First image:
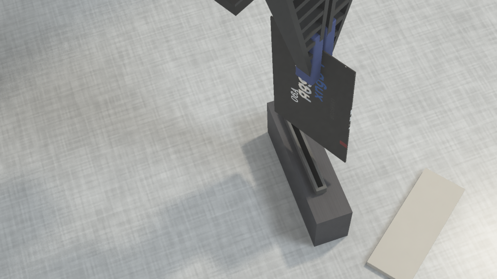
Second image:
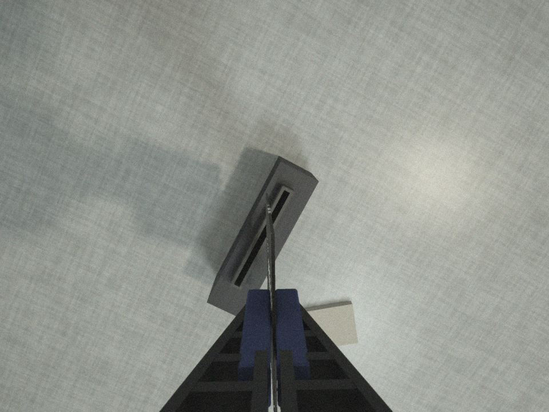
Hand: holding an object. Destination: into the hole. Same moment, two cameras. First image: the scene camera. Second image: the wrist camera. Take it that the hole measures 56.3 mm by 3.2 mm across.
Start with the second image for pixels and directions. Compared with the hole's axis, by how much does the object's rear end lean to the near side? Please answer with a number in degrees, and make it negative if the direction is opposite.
3
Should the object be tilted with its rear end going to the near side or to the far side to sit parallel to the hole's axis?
far side
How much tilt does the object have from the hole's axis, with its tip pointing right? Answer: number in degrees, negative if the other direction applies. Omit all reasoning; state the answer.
-1
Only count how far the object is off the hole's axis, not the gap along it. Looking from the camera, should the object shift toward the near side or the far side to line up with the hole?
Near side
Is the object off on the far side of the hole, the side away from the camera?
Yes
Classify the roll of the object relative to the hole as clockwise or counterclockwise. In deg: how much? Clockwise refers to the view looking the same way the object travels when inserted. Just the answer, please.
counterclockwise, 28°
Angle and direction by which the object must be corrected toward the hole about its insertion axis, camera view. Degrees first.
28° clockwise
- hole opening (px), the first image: [303, 146]
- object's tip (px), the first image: [309, 136]
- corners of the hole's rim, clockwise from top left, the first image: [284, 109], [289, 107], [323, 186], [318, 187]
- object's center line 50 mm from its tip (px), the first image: [310, 86]
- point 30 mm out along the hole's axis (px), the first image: [305, 121]
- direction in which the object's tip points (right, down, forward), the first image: [0.05, 0.52, 0.85]
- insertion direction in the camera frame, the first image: [0.04, 0.48, 0.88]
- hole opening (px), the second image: [261, 239]
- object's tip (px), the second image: [267, 248]
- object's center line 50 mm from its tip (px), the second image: [270, 285]
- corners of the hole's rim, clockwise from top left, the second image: [284, 189], [290, 192], [239, 286], [233, 284]
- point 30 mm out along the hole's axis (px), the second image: [259, 259]
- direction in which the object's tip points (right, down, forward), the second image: [-0.04, -0.16, 0.99]
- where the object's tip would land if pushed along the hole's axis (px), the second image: [267, 242]
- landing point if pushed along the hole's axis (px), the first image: [308, 144]
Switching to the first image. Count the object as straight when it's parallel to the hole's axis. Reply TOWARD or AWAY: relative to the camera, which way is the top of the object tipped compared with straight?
AWAY
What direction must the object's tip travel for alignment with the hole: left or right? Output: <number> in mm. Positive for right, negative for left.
-3.1
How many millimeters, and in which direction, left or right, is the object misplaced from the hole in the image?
3.1 mm, right
